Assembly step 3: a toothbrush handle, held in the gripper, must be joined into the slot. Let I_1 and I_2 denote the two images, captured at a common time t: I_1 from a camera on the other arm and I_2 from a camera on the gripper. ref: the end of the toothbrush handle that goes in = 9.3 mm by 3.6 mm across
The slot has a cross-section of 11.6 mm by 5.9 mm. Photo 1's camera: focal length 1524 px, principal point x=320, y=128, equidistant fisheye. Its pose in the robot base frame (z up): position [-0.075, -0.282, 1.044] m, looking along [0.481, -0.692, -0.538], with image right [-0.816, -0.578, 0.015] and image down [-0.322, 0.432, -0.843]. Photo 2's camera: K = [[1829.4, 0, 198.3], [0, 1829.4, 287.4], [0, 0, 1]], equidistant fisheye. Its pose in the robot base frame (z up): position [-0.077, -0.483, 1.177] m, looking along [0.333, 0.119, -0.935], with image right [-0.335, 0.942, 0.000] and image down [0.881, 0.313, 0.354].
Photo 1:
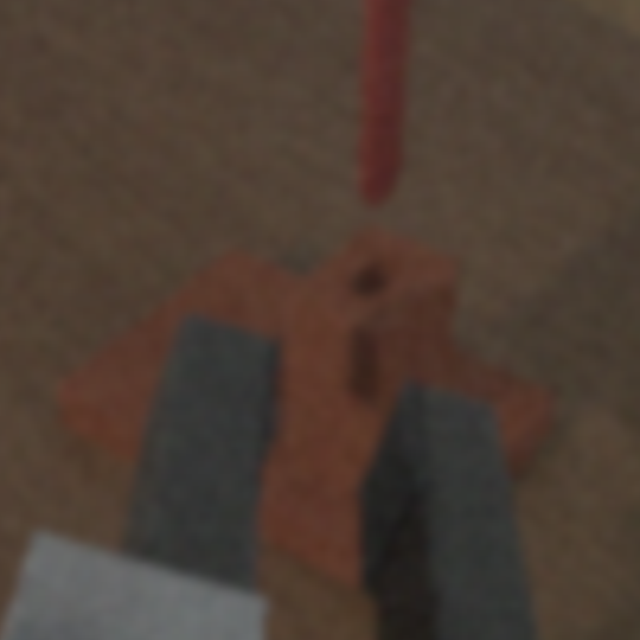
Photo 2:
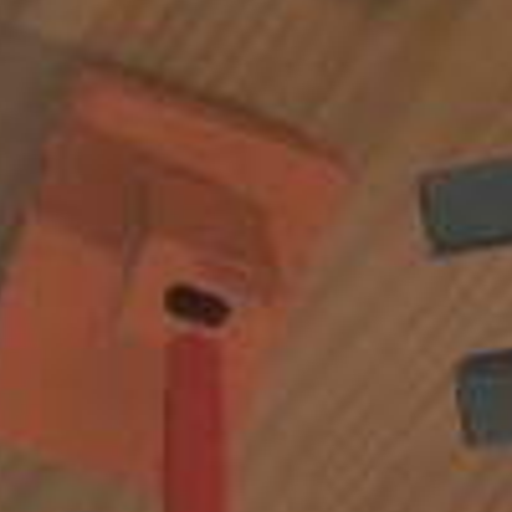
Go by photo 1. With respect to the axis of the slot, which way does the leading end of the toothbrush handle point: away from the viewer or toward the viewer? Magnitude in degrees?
0.0 deg
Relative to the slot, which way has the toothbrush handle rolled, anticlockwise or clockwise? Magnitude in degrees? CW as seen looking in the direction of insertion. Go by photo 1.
0.0 deg
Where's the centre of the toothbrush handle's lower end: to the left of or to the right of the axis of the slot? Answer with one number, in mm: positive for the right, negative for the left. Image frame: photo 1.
0
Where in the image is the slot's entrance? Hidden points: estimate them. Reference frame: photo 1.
x=375, y=276
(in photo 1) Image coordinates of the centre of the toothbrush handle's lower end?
x=379, y=199
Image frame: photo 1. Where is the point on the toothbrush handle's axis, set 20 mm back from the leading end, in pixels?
x=384, y=88
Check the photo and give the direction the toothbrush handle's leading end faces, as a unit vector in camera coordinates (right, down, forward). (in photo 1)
[-0.02, 0.84, 0.54]
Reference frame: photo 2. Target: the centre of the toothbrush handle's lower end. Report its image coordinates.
x=195, y=340
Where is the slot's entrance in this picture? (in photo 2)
x=196, y=306
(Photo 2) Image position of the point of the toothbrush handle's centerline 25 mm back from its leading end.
x=195, y=405
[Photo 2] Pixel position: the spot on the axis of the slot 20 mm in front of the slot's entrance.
x=195, y=352
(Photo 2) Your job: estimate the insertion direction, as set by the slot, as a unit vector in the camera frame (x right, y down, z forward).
[0.00, -0.35, 0.94]
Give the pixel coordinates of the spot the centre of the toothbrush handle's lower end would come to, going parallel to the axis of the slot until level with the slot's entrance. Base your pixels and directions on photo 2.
x=196, y=306
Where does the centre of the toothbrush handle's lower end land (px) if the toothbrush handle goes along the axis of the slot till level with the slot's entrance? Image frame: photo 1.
x=375, y=276
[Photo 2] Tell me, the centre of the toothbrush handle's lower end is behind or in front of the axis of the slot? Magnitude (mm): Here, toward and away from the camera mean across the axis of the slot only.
0 mm
